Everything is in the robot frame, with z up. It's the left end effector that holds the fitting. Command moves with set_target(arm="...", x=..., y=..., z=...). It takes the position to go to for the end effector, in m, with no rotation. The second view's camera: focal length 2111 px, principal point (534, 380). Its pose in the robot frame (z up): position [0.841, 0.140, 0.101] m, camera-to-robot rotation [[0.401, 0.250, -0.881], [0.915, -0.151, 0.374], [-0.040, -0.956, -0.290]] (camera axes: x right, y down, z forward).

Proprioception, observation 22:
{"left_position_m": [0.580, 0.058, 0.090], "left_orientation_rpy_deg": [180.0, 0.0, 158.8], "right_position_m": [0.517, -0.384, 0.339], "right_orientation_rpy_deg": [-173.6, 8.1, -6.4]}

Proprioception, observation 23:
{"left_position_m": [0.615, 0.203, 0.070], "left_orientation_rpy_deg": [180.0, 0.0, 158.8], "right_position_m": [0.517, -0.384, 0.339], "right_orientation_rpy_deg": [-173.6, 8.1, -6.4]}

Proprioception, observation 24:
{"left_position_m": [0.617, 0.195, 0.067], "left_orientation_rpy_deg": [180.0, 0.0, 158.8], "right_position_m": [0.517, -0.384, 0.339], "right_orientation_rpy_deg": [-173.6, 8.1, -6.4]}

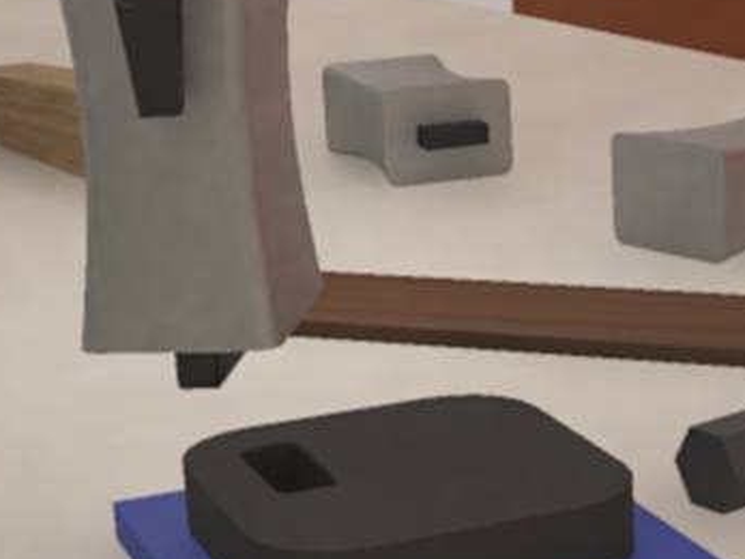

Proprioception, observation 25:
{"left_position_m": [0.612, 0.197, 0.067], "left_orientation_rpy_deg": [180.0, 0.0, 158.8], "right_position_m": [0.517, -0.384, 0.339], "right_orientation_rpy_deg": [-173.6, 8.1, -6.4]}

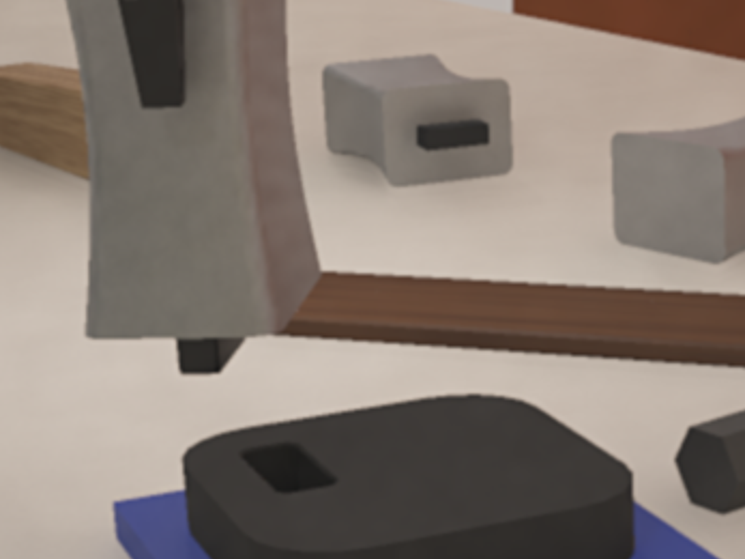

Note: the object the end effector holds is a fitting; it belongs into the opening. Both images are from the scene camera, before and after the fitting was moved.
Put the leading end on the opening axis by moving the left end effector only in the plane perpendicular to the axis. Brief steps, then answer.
Now at [0.612, 0.197, 0.067]
Move by [0.004, 0.007, 0.000]
x: 0.612 + 0.004 = 0.616
y: 0.197 + 0.007 = 0.204
z: 0.067 + 0.000 = 0.067
Answer: set_target(arm="left", x=0.616, y=0.204, z=0.067)
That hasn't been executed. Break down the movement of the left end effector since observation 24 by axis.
[-0.005, 0.002, 0.000]
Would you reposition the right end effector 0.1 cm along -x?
set_target(arm="right", x=0.516, y=-0.384, z=0.339)
